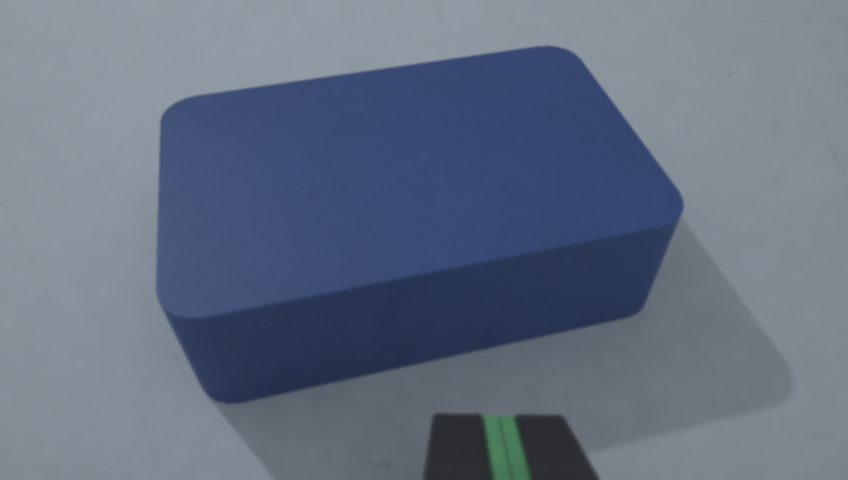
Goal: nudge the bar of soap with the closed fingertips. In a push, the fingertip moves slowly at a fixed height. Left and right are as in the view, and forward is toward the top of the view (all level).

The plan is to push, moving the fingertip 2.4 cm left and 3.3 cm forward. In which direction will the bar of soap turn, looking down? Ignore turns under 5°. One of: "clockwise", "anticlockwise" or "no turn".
clockwise

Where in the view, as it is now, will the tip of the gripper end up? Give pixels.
[352, 299]

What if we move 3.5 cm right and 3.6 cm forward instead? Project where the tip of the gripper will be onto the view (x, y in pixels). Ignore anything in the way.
[668, 290]

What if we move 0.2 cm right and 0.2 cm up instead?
[509, 470]

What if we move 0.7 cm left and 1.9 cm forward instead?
[446, 368]
